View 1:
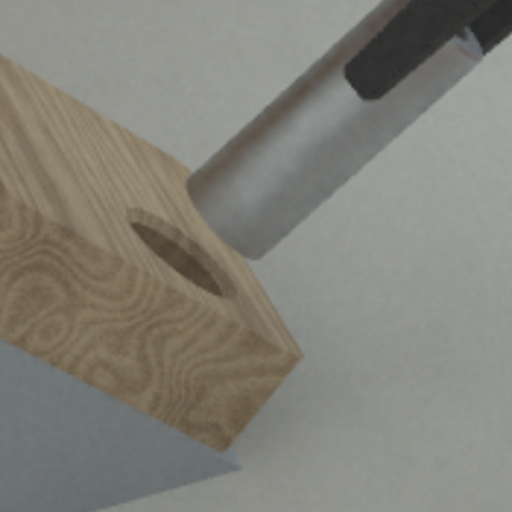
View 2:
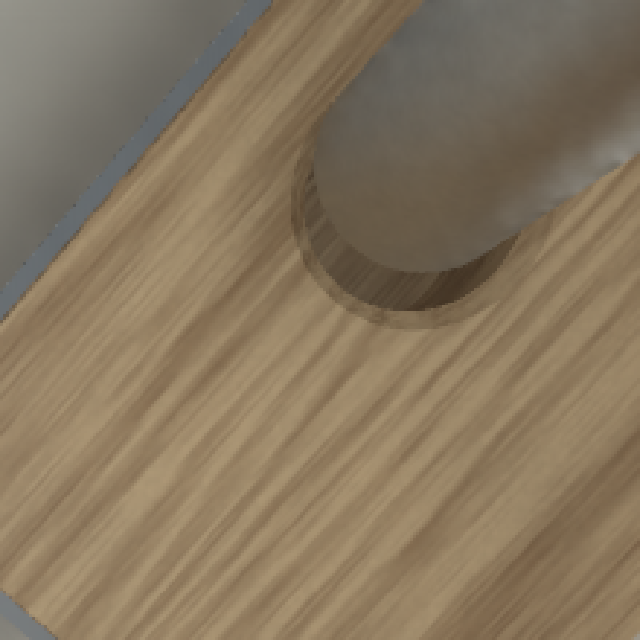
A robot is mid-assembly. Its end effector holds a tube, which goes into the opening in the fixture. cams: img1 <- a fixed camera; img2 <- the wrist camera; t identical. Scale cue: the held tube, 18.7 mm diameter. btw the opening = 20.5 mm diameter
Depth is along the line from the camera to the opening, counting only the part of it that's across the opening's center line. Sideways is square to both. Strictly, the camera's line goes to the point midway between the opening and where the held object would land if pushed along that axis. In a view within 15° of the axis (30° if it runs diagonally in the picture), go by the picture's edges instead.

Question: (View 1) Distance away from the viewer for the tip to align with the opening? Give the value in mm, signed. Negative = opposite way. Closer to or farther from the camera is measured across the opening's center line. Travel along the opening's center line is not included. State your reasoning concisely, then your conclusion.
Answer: View 1: tip at (224, 218), opening at (181, 253)
View 2: tip at (422, 163), opening at (423, 194)
Let g be the gap along the axis, d the offset away from view 1's camera, and s the offset to the right in view 1
s ≈ 2.0 mm
In view 1 it looks 9.3 mm out along the axis: 0.97 g + 0.25 d = 9.3
In view 2 it looks 0.8 mm out along the axis: 0.39 g - 0.91 d + 0.13 s = 0.8
Solving: g = 8.8 mm, d = 3.2 mm
Answer: -3.2
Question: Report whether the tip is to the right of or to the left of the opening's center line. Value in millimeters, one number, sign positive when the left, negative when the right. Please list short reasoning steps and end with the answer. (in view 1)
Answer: Tip at (224, 218), opening at (181, 253)
Gap along the axis ≈ 8.8 mm
Pushed straight in, it lands at (193, 256)
Its miss has a component of 11.4 px to the right
Scale that way ≈ 5.81 px/mm
Offset = 11.4 / 5.81 = 2.0 mm
Answer: -2.0
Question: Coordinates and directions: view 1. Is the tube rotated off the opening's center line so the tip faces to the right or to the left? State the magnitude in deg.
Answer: 8 degrees left
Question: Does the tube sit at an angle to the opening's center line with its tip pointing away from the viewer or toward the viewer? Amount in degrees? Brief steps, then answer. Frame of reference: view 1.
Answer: If it were straight, the tube would be seen about 77° from end-on
It's seen about 72° from end-on
Its tail end leans 77 - 72 = 5° toward the viewer, so its tip points away from the viewer
Answer: 5 degrees away
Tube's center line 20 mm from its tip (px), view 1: (307, 143)
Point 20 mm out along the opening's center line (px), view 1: (253, 164)
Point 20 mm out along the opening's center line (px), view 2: (526, 146)
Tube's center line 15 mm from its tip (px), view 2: (511, 88)
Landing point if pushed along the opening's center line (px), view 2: (384, 184)
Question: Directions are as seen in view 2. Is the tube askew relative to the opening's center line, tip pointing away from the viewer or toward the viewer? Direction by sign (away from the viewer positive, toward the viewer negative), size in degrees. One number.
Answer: -6
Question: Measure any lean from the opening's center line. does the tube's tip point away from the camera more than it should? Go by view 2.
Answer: no
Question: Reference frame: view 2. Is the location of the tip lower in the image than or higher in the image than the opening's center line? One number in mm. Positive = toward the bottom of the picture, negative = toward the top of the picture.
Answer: -2.5
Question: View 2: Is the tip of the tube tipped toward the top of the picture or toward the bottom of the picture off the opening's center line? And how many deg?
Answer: 7 degrees down
